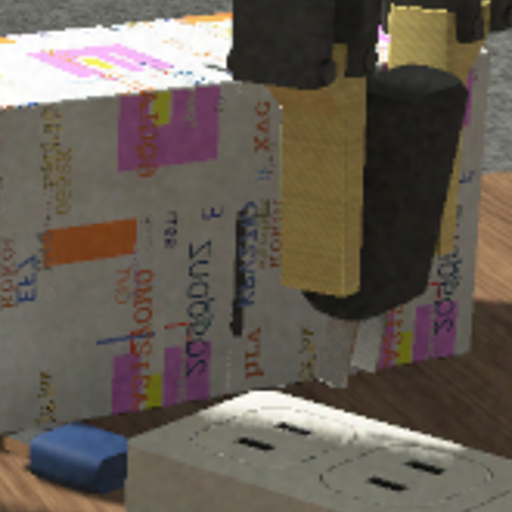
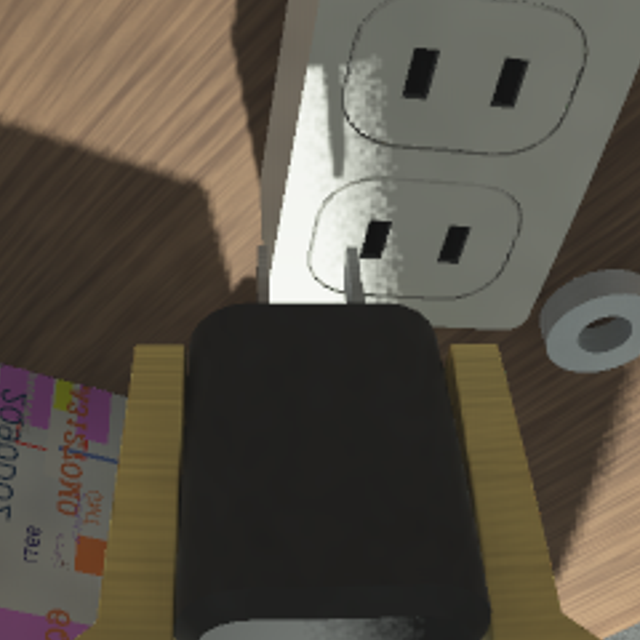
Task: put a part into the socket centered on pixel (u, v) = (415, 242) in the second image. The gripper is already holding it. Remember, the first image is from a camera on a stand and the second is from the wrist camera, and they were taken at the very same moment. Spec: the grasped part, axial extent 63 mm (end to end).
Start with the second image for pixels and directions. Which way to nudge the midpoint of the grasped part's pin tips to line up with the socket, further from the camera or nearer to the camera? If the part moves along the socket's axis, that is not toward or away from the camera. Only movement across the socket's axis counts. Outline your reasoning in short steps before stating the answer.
The second image: tip at (305, 261), socket at (415, 242)
The first image: tip at (346, 376), socket at (275, 436)
Let g be the gap along the axis, d the offset away from the second image's camera, and s the offset to the right in the second image
s ≈ -16.6 mm
In the second image it looks -0.2 mm out along the axis: 0.73 g + 0.68 d + 0.05 s = -0.2
In the first image it looks 13.8 mm across the axis (right is positive): -0.94 d - 0.35 s = 13.8
Solving: g = 8.8 mm, d = -8.5 mm
Answer: further
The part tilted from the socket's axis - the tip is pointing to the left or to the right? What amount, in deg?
left, 1°
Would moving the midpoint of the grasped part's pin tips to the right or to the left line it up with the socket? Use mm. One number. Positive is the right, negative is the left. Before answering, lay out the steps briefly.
Tip at (305, 261), socket at (415, 242)
Gap along the axis ≈ 8.9 mm
Pushed straight in, it lands at (302, 218)
Its miss has a component of 108.4 px to the left
Scale that way ≈ 6.53 px/mm
Offset = 108.4 / 6.53 = 16.6 mm
Answer: +16.6
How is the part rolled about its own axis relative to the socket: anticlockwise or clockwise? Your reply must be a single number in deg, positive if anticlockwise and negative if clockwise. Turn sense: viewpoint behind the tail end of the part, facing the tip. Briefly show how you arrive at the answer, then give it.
Across its tip, its midline runs from (256, 261) to (354, 261)
Matched to the socket, that would run from (256, 257) to (354, 265)
So it's rolled about 6° anticlockwise
Answer: +6
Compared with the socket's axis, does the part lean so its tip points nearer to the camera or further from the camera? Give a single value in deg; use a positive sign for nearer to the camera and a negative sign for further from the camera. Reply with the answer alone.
-9
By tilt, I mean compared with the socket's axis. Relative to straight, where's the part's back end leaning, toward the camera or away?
It's leaning toward the camera.
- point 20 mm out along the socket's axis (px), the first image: (279, 341)
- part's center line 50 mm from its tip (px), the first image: (395, 144)
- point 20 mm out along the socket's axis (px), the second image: (433, 342)
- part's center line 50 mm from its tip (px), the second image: (328, 547)
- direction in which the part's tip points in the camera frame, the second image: [0.00, -0.62, 0.79]
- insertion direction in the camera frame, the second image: [-0.02, -0.73, 0.68]
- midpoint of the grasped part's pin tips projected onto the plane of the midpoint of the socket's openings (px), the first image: (344, 418)
